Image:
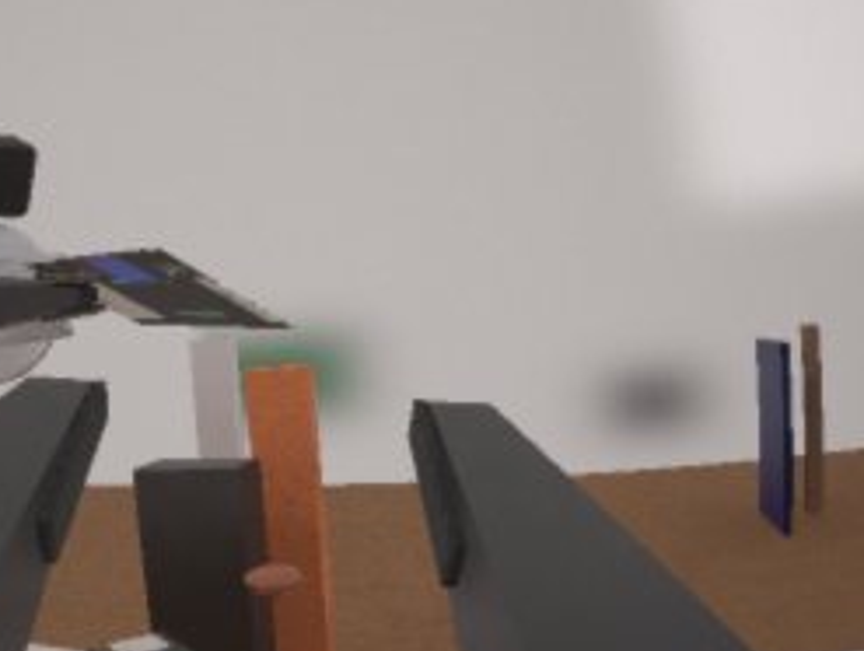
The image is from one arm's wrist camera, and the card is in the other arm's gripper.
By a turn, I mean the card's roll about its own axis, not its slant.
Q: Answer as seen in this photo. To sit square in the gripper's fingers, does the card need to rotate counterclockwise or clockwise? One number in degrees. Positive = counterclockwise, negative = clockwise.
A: 30
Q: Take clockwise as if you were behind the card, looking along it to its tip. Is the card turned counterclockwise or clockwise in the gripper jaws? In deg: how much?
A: counterclockwise, 30 degrees
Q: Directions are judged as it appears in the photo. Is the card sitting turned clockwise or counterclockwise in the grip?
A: clockwise
